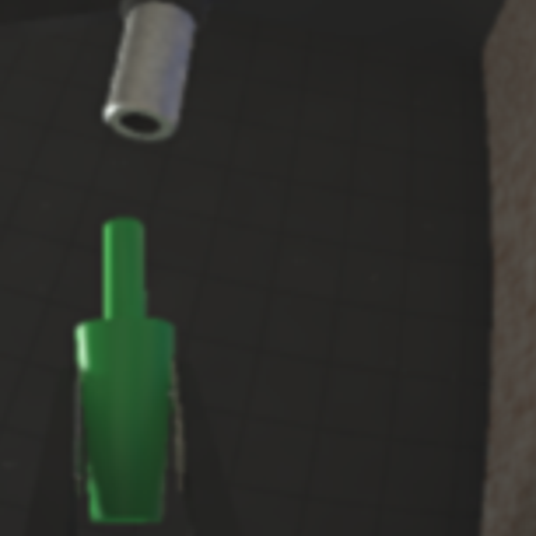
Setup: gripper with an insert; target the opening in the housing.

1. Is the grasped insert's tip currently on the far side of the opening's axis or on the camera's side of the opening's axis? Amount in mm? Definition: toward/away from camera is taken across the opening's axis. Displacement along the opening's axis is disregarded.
far side, 13.6 mm

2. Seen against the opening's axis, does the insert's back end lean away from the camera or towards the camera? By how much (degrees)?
towards, 3°

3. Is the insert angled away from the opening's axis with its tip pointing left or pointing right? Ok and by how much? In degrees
left, 12°
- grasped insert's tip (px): (124, 225)
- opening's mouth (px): (140, 123)
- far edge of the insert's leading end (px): (122, 233)
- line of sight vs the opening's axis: 62°
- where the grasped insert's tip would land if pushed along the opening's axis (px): (136, 168)
